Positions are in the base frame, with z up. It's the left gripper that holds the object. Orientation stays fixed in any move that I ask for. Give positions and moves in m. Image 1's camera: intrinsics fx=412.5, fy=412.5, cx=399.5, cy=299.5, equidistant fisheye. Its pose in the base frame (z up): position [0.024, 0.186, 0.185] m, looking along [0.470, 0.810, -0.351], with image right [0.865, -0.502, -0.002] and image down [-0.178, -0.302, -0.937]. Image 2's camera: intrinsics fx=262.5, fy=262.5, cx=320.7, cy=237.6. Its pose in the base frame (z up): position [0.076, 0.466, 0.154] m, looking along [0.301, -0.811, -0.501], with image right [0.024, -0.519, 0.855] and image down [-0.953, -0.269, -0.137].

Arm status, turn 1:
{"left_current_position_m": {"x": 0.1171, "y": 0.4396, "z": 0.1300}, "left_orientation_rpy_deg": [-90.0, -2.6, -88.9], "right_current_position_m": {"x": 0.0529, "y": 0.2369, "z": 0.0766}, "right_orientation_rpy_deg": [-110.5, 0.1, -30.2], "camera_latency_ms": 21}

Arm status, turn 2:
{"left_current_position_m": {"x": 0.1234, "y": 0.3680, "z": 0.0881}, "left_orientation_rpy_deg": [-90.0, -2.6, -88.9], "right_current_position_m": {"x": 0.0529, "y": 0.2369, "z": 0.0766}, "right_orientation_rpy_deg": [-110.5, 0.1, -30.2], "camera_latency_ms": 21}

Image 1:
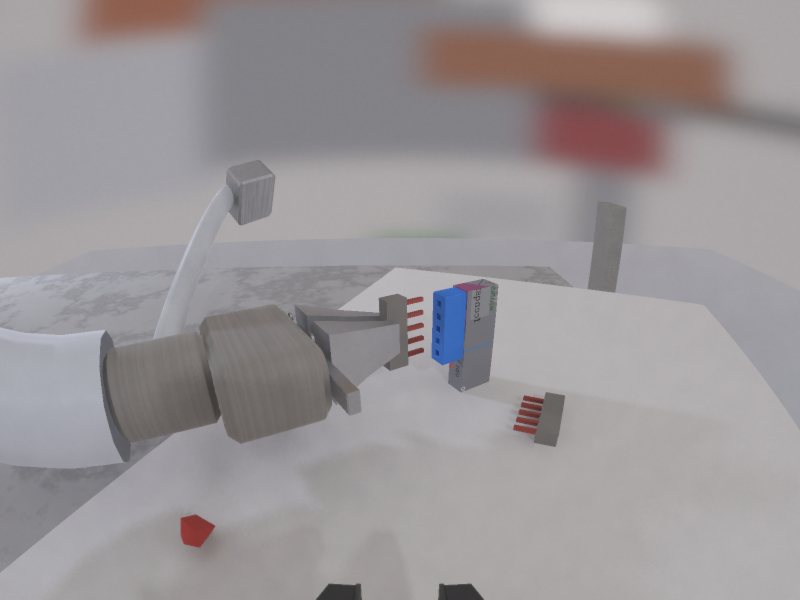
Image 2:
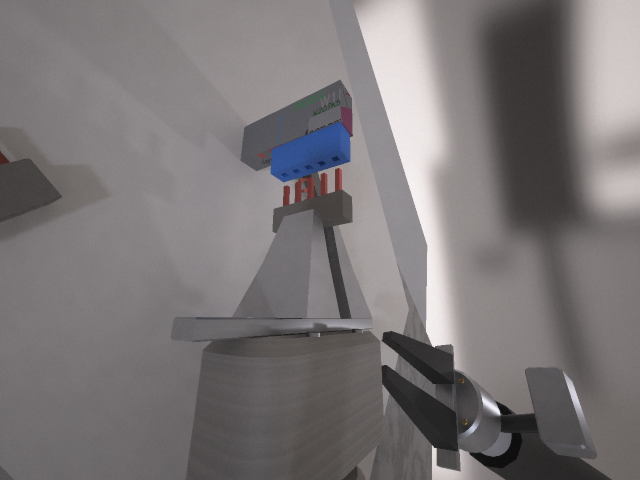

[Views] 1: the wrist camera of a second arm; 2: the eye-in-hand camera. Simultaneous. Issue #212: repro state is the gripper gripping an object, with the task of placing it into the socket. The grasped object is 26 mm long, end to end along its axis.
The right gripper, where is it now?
{"x": 0.0529, "y": 0.2369, "z": 0.0766}

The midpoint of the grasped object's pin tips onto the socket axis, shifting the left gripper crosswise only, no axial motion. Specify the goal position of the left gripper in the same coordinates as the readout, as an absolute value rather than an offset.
{"x": 0.1235, "y": 0.3649, "z": 0.0843}
